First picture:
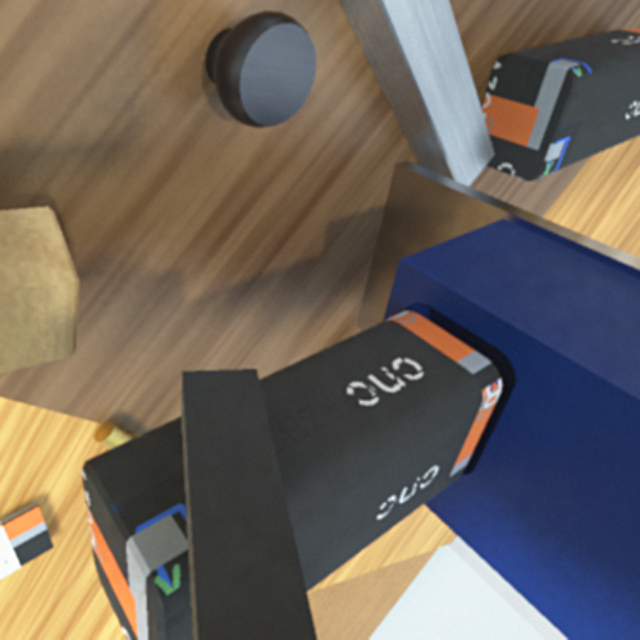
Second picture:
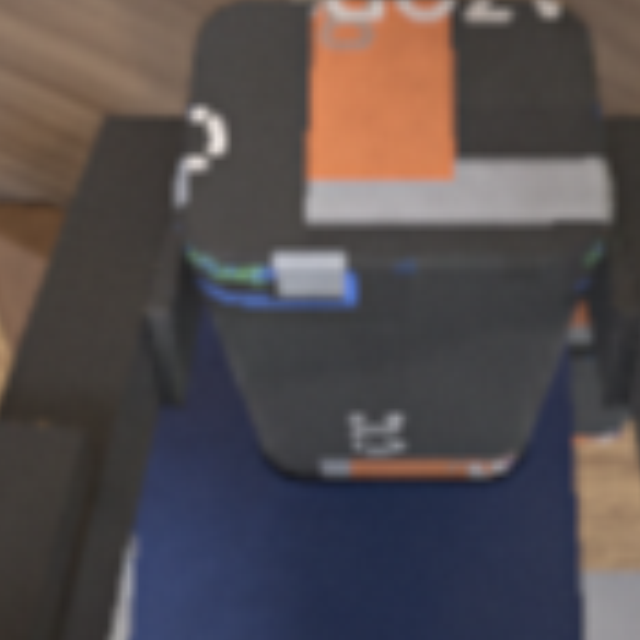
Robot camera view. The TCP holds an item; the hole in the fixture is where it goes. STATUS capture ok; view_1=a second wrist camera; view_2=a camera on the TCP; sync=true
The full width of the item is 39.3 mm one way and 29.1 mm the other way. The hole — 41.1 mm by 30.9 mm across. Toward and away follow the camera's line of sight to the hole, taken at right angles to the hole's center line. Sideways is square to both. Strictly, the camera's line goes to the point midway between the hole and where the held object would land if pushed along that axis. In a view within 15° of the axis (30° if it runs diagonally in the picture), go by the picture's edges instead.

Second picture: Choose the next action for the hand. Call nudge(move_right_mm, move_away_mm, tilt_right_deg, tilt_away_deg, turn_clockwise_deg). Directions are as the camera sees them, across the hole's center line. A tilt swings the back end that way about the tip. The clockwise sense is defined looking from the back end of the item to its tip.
nudge(0.0, 0.1, 0, 0, 0)
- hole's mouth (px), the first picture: (438, 389)
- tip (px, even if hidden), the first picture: (430, 394)
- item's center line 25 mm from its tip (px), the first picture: (360, 436)
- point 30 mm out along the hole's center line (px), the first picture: (354, 440)
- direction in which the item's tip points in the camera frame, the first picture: [0.83, -0.27, 0.49]
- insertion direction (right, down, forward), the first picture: [0.83, -0.28, 0.49]
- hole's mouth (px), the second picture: (393, 389)
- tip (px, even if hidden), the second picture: (393, 384)
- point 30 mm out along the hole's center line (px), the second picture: (393, 327)
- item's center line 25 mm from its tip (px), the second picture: (393, 332)
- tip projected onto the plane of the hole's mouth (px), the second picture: (393, 390)
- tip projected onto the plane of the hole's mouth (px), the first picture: (438, 389)
